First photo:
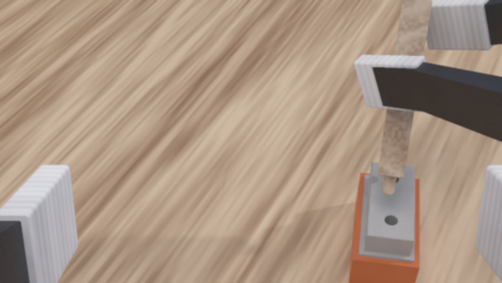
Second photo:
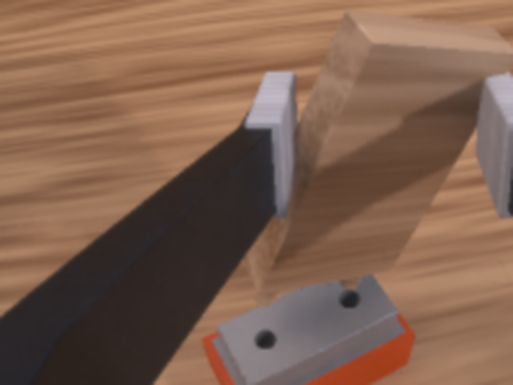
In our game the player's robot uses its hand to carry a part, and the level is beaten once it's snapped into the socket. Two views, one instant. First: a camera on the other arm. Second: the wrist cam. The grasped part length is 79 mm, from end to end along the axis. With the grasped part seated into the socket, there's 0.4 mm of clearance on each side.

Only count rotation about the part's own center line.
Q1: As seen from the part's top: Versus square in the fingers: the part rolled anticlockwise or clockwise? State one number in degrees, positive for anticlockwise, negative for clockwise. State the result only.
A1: +31
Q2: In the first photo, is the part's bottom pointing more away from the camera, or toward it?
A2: Away
